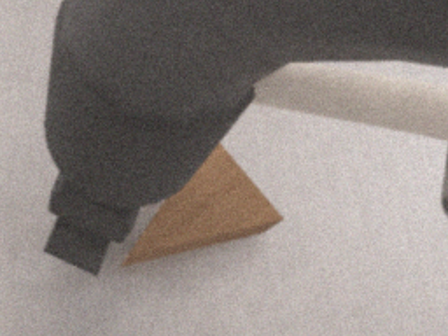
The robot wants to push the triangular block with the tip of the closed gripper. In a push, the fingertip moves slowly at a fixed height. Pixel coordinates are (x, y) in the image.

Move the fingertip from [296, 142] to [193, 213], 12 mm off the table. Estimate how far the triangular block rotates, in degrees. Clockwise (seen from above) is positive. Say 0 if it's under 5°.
0
